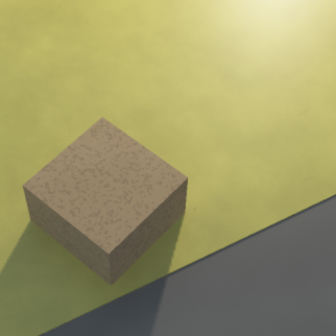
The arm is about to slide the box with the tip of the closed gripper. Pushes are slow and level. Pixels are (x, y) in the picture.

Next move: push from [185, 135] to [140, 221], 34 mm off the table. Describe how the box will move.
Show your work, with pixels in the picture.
In the picture, it goes mostly down.
The center of mass is at [106, 199]. Projected to the push's height, it's at [105, 187].
The push's line passes right of the center of mass.
Pushing down, right of the center of mass, turns it clockwise.
Answer: It slides, and turns clockwise by about 45° (seen from above).
